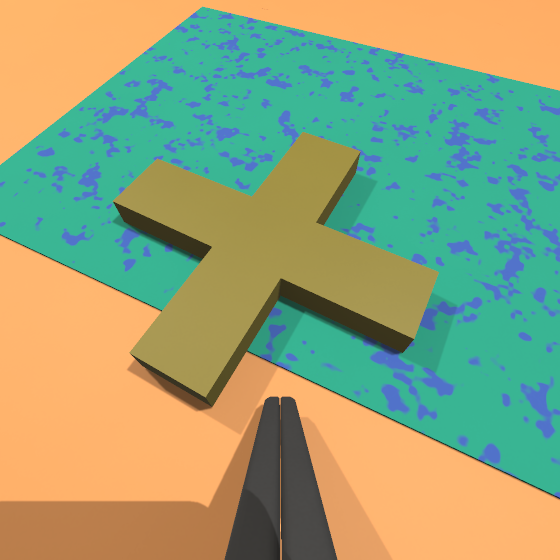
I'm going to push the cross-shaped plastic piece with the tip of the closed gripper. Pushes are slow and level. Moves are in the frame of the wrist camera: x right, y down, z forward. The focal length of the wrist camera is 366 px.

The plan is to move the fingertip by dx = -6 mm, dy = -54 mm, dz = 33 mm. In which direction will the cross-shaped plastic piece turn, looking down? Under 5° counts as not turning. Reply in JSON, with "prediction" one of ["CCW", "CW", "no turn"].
{"prediction": "no turn"}

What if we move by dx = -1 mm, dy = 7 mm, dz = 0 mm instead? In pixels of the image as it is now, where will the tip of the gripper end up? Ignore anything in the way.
(276, 427)
